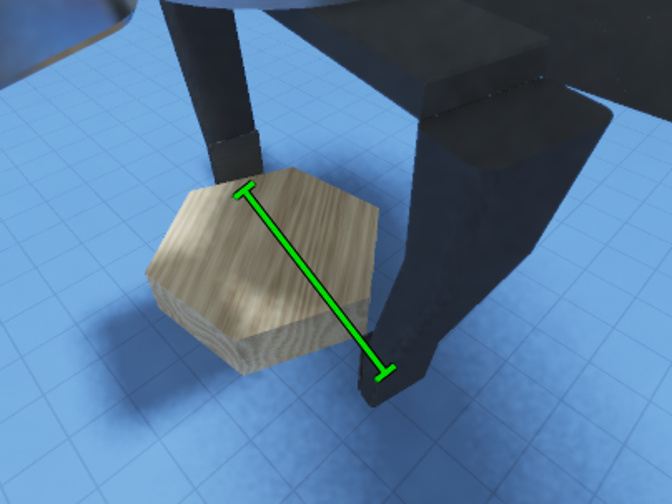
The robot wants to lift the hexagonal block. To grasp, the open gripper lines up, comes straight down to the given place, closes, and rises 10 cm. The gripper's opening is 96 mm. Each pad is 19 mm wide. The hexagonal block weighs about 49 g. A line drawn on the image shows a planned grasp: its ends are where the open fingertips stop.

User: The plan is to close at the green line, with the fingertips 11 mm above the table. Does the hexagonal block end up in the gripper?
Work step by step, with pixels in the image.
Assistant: Open fingertips: (244, 190) and (385, 373)
Way in: clear.
The fingers overlap it by 8 mm from their tips.
Width at the pads: 74 mm
Once gripped, the pads press on it about 5° from head-on.
Weight: about 49 g
Center of mass: (271, 257), 7 mm horizontally from the middle of where it's gripped
The pads can hold that.
Answer: Yes.
